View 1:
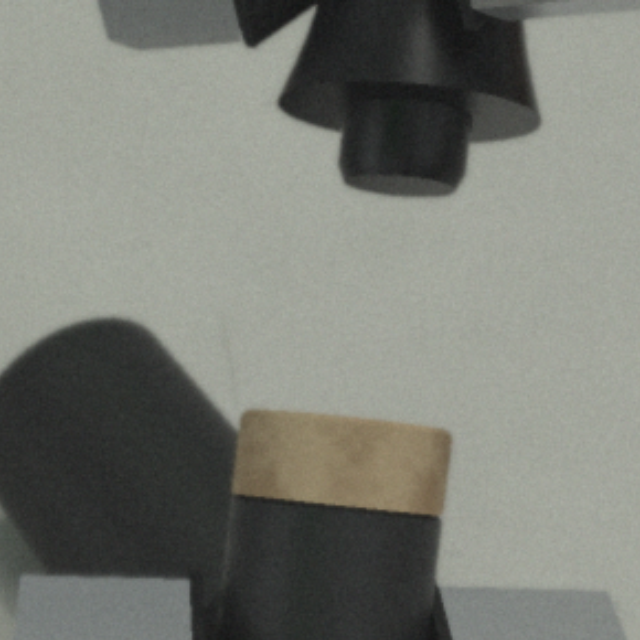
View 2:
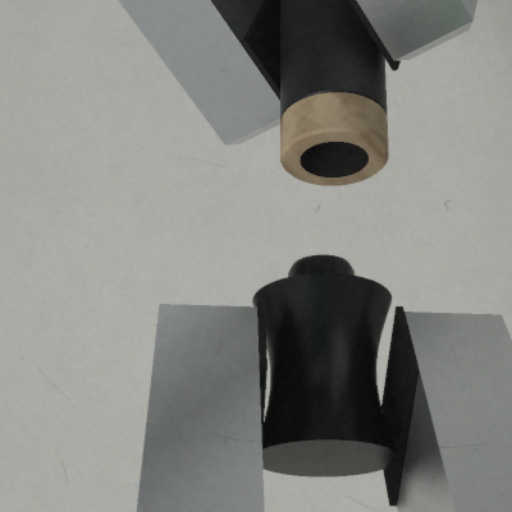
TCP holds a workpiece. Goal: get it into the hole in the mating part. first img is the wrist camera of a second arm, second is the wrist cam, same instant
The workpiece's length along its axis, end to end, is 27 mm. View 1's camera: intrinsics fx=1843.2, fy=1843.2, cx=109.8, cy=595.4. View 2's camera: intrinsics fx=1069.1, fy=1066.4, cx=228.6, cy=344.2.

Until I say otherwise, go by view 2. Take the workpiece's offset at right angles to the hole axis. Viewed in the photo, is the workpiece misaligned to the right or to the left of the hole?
Left
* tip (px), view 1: [399, 186]
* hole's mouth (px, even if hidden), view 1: [346, 420]
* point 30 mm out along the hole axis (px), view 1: [394, 2]
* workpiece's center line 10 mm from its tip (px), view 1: [415, 45]
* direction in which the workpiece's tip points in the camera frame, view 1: [-0.11, 0.99, 0.05]
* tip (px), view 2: [321, 267]
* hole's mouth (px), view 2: [334, 160]
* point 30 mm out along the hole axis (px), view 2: [337, 356]
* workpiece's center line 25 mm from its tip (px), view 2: [324, 443]
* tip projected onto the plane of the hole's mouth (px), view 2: [319, 160]
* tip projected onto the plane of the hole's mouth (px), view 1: [372, 422]
